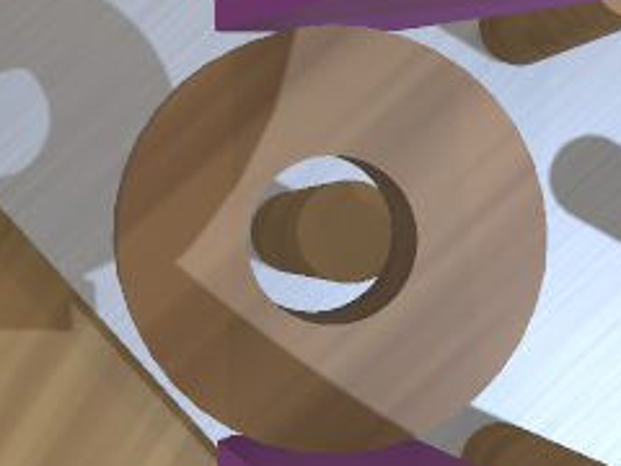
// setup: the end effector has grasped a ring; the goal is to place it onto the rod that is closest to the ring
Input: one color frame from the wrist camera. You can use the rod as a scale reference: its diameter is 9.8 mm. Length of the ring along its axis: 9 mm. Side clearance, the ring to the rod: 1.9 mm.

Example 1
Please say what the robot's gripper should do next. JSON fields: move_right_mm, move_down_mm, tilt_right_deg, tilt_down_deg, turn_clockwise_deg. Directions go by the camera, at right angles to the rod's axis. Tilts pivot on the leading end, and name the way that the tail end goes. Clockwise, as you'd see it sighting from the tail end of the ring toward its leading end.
{"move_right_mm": 5.4, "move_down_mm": -0.1, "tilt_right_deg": -1, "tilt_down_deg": -4, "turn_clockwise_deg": 0}
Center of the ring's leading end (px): (312, 232)
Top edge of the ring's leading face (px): (314, 32)
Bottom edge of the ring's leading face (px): (311, 431)
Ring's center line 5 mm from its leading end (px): (323, 236)
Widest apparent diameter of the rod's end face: 66 px
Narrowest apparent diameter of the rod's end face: 65 px
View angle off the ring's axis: 11 deg
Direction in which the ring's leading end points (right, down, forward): [-0.01, -0.04, 1.00]
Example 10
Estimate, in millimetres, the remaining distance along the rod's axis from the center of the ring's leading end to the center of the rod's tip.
Unclear when looking along the axis: probably 1 to 16 mm. A side view would settle it.
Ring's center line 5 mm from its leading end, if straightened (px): (322, 232)
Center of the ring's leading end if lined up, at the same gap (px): (376, 231)
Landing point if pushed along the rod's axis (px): (294, 232)
